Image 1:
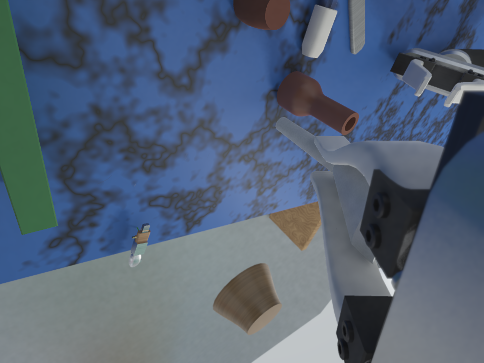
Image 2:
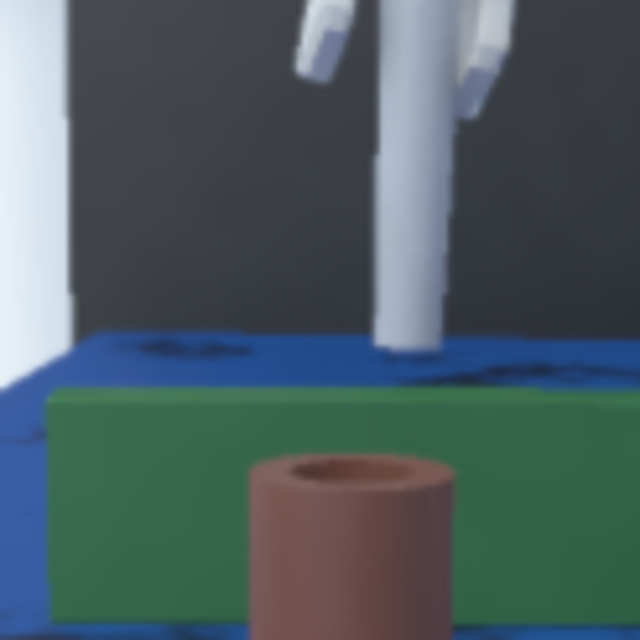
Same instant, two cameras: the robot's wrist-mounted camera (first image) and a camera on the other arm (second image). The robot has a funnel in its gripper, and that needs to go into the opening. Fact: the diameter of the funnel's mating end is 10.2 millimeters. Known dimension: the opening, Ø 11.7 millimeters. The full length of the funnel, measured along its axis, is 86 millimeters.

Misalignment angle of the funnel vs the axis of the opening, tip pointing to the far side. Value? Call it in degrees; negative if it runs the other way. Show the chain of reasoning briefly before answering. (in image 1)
If it were straight, the funnel would be seen about 54° from end-on
It's seen about 49° from end-on
Its back end leans 54 - 49 = 5° to the near side, so its tip points to the far side
=> 5
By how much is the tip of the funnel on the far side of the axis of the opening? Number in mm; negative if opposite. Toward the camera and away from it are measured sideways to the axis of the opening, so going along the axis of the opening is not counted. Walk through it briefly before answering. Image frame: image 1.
Image 1: tip at (281, 123), opening at (350, 124)
Image 2: tip at (407, 345), opening at (352, 471)
Let g be the gap along the axis, d the offset away from image 1's camera, and s the offset downward in image 1
s ≈ 22.4 mm
In image 1 it looks -32.2 mm out along the axis: 0.9 g + 0.43 d - 0.02 s = -32.2
In image 2 it looks 16.1 mm out along the axis: 0.98 g - 0.18 d + 0.07 s = 16.1
Solving: g = 0.9 mm, d = -75.8 mm
=> -75.8
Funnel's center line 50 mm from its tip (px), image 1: (348, 170)
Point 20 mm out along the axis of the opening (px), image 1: (372, 137)
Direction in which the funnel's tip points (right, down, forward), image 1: [-0.53, -0.56, 0.63]
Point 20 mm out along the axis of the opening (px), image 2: (353, 254)
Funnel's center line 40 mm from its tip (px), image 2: (420, 28)
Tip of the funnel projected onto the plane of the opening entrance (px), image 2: (407, 355)
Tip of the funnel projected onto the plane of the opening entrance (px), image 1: (279, 122)
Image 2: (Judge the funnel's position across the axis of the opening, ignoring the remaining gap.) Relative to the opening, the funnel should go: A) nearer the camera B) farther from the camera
A
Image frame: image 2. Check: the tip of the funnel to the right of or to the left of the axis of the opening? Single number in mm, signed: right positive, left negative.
5.8
